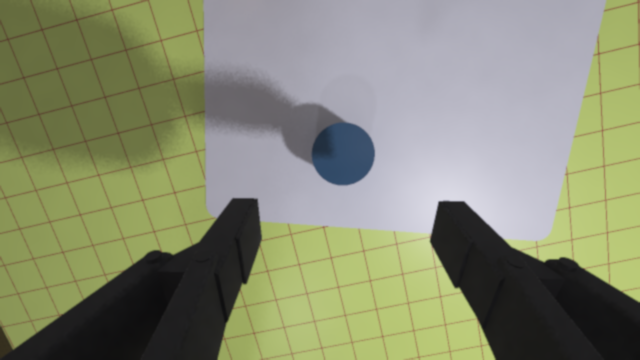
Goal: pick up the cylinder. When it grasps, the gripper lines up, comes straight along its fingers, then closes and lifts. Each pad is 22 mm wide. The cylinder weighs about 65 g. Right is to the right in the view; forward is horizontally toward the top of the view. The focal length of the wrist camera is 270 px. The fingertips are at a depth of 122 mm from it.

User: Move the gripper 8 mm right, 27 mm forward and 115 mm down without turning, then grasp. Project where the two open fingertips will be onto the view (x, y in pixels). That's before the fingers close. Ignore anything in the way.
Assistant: [300, 144] and [392, 145]

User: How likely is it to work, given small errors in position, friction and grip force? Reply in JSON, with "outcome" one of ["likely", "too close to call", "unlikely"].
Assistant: {"outcome": "likely"}

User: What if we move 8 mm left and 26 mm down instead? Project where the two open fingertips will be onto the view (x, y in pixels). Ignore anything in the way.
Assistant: [256, 203] and [399, 205]

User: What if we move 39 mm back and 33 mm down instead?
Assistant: [276, 262] and [406, 265]
